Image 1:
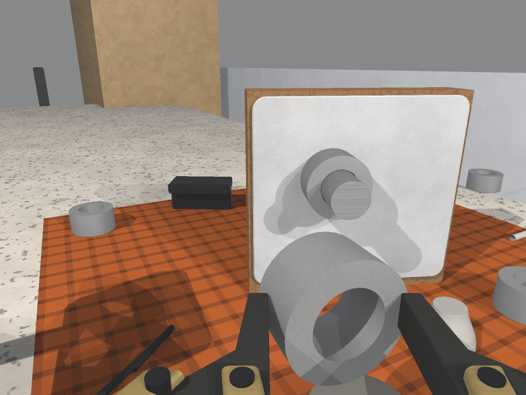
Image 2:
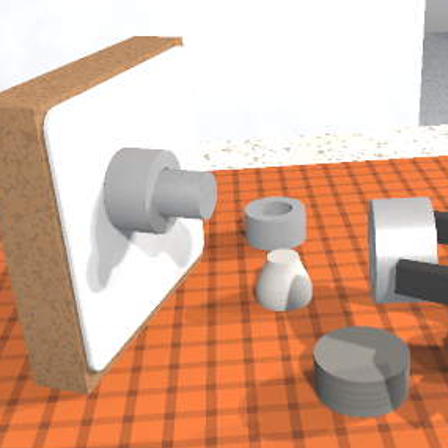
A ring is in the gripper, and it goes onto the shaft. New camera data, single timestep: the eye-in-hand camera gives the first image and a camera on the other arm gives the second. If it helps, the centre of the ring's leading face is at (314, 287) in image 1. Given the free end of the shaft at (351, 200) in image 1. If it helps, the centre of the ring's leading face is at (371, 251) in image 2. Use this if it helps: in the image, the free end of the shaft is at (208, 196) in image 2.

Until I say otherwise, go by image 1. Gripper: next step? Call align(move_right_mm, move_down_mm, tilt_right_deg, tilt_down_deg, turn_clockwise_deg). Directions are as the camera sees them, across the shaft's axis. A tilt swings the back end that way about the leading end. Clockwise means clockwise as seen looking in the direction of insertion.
align(34.1, 0.0, -15, 1, 0)
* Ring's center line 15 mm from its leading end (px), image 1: (341, 316)
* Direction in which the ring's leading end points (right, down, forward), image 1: [-0.34, -0.28, 0.90]
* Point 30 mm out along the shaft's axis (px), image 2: (277, 202)
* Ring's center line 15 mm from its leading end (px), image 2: (416, 249)
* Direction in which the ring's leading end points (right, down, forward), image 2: [-1.00, 0.04, 0.08]
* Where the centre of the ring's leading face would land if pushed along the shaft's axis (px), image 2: (173, 231)
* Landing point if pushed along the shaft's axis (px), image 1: (280, 203)

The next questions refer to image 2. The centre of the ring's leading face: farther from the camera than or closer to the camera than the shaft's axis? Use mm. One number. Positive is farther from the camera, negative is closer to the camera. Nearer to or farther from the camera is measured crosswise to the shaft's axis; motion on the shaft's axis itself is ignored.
-30.7

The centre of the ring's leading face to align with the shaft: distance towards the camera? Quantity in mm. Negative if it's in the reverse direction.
-30.7

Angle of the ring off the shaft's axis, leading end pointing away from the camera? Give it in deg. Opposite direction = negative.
-13
